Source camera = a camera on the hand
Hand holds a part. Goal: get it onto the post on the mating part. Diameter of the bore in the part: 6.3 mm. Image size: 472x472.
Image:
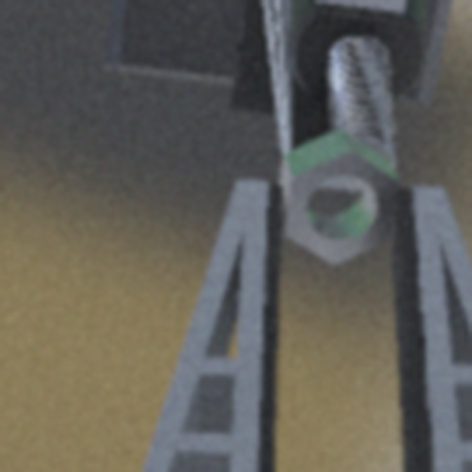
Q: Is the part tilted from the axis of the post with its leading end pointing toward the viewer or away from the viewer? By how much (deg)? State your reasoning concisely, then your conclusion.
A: Leading end at (332, 184)
10 mm back along its center line: (351, 232)
If it were straight, that would be at (332, 256)
The difference has a component of 20.2 px toward the viewer
At about 8.97 px/mm, that's 20.2 / 8.97 = 2.3 mm
Its back end leans asin(2.3 / 10) = 13° that way, so its leading end points away from the viewer
Answer: Away, 13 degrees
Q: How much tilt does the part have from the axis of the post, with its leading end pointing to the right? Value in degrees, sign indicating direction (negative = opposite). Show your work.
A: Leading end at (332, 184)
10 mm back along its center line: (351, 232)
If it were straight, that would be at (332, 256)
The difference has a component of 19.6 px to the right
At about 11.73 px/mm, that's 19.6 / 11.73 = 1.7 mm
Its back end leans asin(1.7 / 10) = 10° that way, so its leading end points to the left
Answer: -10
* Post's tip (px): (362, 164)
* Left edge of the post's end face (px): (330, 165)
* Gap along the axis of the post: 2.7 mm
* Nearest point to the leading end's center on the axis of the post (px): (363, 182)
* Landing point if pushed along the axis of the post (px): (331, 165)
